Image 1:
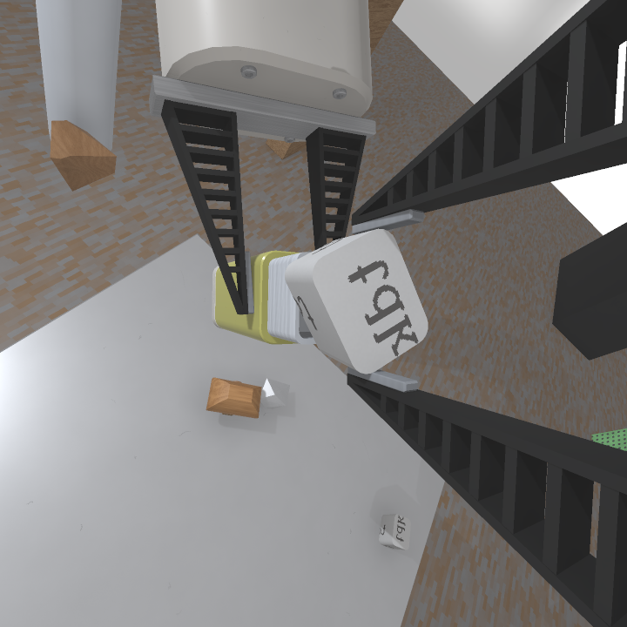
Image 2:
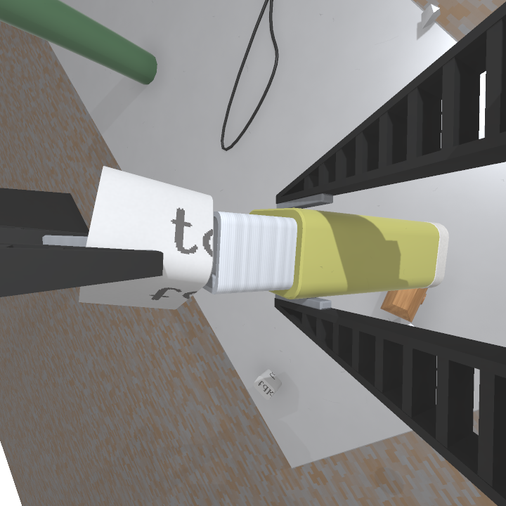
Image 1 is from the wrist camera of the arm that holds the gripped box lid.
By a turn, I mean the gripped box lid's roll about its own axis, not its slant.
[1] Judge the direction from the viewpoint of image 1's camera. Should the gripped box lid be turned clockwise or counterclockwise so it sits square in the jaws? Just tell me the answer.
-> clockwise

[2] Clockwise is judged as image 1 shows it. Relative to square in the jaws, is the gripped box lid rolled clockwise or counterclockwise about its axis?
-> counterclockwise
